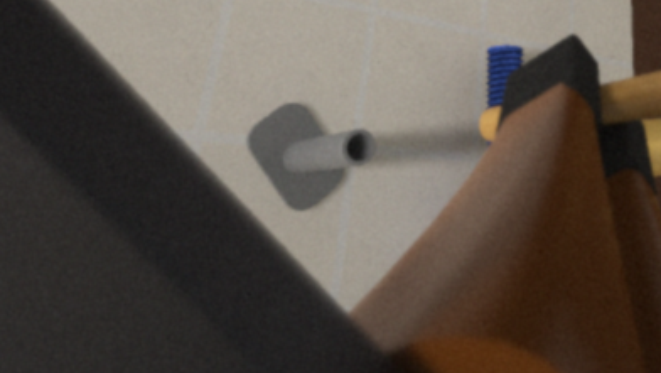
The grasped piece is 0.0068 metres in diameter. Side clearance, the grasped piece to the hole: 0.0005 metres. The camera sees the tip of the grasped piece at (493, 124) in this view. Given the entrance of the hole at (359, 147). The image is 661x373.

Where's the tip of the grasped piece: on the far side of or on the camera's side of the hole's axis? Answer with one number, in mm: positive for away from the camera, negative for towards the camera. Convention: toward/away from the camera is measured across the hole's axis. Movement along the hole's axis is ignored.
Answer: -6.6
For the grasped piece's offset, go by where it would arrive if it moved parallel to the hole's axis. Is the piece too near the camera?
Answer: Yes
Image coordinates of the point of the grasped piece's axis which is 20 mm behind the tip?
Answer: (553, 113)
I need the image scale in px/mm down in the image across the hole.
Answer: 3.5
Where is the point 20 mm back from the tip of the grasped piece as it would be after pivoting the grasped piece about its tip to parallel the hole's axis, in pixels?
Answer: (554, 114)
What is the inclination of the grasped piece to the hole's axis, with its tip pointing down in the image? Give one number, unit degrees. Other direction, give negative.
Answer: 0.6
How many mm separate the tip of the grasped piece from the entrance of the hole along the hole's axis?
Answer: 77.2 mm
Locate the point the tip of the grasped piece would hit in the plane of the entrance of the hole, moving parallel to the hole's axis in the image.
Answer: (337, 150)
